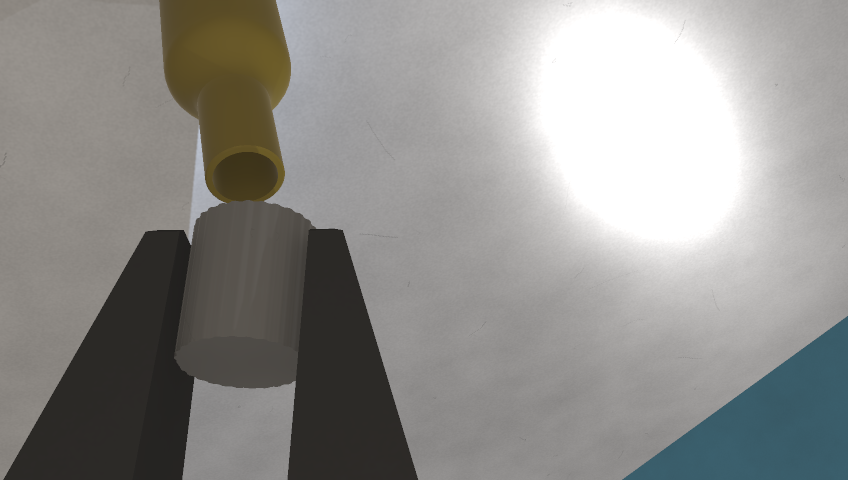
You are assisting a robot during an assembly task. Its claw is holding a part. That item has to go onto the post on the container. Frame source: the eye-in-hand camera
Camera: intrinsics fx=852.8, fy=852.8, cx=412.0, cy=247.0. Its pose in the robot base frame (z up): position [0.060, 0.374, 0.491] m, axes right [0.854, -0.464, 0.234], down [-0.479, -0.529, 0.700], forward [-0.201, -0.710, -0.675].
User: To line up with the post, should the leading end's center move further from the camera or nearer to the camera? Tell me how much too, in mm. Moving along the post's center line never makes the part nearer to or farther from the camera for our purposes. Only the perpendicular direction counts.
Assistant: nearer, 3.2 mm
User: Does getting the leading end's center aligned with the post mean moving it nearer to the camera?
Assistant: yes
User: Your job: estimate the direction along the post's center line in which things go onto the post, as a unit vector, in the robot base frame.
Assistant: [0.00, 0.00, -1.00]
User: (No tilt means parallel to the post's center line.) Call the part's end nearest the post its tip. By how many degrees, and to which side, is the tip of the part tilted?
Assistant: 13° to the right
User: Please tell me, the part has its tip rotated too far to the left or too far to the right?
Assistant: Too far to the right.
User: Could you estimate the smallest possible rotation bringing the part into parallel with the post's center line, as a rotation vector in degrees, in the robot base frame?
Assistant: [-5, 18, 0]
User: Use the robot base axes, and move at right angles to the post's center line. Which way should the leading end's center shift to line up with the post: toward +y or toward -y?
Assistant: +y
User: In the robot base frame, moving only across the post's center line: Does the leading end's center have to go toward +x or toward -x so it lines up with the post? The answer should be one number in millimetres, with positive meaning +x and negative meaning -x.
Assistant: 1.3
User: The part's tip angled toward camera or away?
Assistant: toward
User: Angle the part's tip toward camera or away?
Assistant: away
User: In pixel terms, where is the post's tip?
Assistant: (245, 177)
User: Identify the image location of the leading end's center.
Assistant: (256, 234)
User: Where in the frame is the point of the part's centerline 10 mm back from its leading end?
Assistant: (250, 296)
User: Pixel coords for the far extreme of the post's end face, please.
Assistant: (250, 206)
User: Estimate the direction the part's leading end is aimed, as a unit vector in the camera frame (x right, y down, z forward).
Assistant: [0.00, -0.86, 0.51]
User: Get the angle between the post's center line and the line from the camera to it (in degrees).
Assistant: 40°
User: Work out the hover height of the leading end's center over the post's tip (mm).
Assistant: 8.9 mm
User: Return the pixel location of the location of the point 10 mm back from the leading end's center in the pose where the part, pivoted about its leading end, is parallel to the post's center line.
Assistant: (265, 285)
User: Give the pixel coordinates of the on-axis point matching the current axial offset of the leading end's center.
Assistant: (252, 218)
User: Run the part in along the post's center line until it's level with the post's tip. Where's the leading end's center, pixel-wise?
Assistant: (250, 193)
